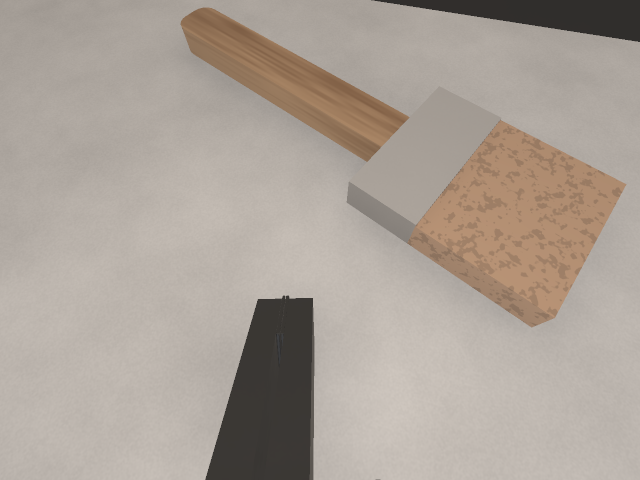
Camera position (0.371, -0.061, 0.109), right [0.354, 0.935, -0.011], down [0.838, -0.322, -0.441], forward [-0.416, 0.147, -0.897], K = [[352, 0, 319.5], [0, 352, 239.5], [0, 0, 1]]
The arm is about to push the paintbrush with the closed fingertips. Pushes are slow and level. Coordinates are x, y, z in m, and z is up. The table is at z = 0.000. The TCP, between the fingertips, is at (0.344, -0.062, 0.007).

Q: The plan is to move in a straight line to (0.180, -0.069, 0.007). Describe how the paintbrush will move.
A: It slides along with almost no turn.

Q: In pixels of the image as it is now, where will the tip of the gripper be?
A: (165, 6)
